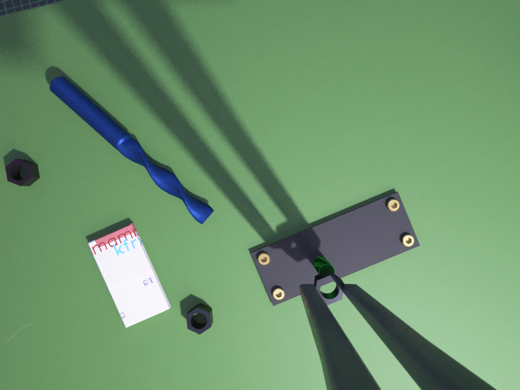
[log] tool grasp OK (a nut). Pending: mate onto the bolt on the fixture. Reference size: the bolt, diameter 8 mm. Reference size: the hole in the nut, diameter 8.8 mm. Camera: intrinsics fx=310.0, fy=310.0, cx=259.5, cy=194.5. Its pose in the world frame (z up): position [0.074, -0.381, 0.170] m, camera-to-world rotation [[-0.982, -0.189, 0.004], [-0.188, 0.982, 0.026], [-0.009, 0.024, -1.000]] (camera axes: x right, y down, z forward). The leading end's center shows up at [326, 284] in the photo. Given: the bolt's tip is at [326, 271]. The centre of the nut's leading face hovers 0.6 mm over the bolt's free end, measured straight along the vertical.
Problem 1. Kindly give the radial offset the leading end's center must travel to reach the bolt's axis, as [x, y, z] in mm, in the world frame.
[1.1, -5.9, 0.0]
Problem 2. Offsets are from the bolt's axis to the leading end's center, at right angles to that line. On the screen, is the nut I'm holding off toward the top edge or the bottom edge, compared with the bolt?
bottom
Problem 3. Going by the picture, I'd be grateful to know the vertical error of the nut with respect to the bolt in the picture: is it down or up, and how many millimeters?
Down, 6.0 mm
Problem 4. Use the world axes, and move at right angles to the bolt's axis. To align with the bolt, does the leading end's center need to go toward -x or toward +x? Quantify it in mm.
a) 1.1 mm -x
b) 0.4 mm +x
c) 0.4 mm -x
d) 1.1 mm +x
d
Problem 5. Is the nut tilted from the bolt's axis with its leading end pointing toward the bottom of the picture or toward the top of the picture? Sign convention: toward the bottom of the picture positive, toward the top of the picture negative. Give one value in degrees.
-4
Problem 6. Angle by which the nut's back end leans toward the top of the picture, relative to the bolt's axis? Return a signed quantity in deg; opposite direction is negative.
-4
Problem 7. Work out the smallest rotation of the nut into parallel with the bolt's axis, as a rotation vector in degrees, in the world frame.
[4, -1, 0]
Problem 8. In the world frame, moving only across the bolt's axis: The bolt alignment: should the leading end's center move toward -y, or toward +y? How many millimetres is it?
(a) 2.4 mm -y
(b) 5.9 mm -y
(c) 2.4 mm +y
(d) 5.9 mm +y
b
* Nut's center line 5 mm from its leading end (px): [328, 288]
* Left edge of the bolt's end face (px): [318, 271]
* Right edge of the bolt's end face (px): [334, 272]
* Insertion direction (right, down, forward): [0.01, -0.02, 1.00]
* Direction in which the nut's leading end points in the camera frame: [0.03, -0.09, 1.00]
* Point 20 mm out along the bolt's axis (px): [336, 284]
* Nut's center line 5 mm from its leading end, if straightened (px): [329, 287]
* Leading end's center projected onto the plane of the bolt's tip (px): [326, 284]
